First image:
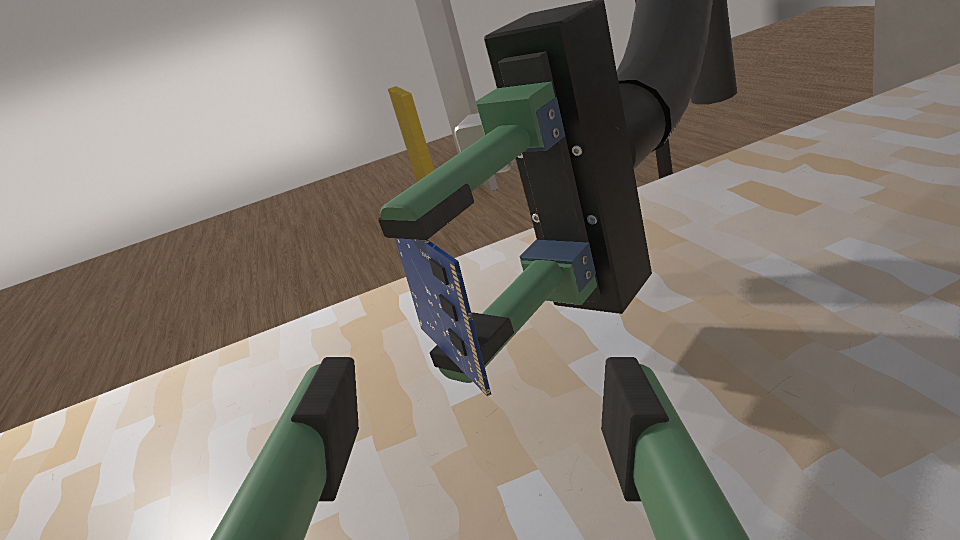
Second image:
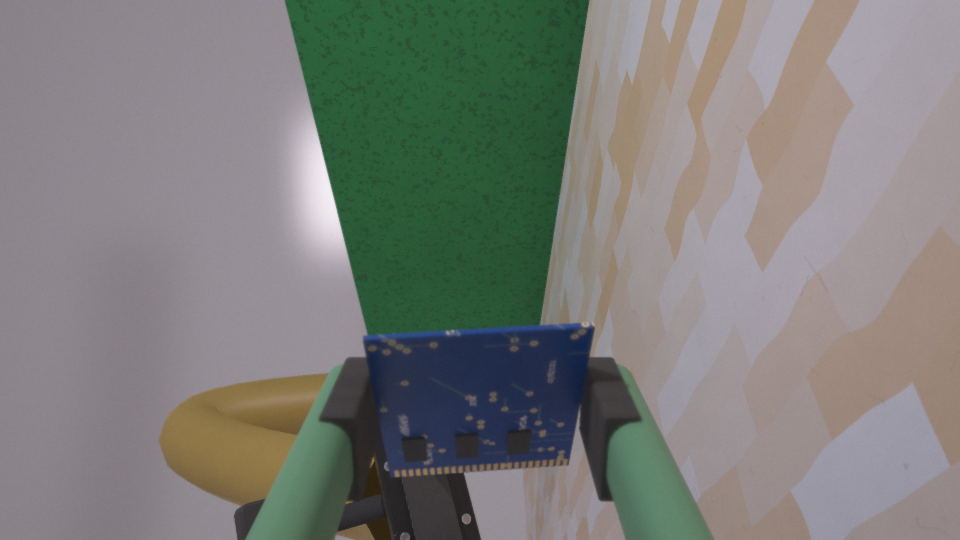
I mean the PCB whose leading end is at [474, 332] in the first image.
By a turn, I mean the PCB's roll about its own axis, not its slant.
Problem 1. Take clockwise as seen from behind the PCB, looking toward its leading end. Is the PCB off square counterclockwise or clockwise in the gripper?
counterclockwise
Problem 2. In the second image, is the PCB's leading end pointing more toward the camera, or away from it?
away
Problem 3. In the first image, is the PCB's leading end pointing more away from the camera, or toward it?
toward
